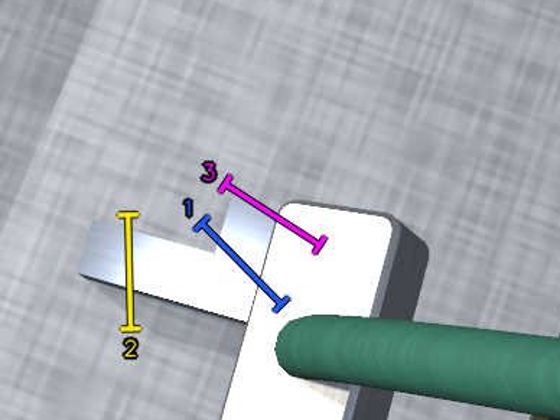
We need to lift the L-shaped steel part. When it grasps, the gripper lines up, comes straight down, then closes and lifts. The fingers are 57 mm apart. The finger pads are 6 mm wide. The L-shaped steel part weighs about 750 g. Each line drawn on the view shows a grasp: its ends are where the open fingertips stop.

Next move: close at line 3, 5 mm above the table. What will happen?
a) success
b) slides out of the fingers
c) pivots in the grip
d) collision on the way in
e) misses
b
